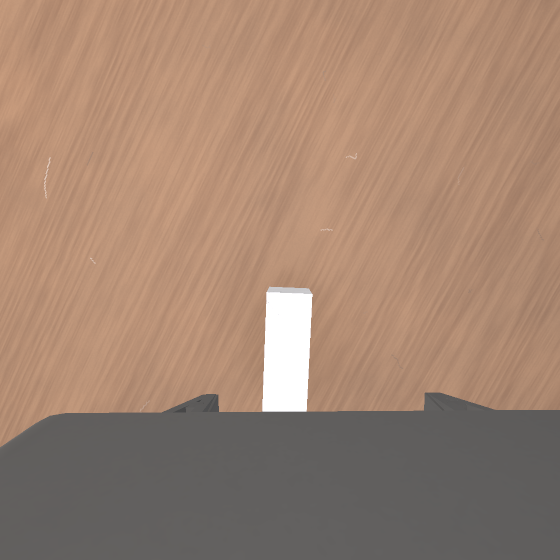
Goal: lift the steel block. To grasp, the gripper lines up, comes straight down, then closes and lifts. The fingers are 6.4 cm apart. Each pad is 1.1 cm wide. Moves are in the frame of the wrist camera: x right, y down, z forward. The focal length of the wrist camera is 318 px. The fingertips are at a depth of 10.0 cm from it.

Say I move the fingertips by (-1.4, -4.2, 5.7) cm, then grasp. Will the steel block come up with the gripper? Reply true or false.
false

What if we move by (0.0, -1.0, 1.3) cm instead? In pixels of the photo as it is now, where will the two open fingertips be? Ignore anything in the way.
(226, 366) and (406, 364)

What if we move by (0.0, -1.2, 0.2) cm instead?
(221, 369) and (422, 367)
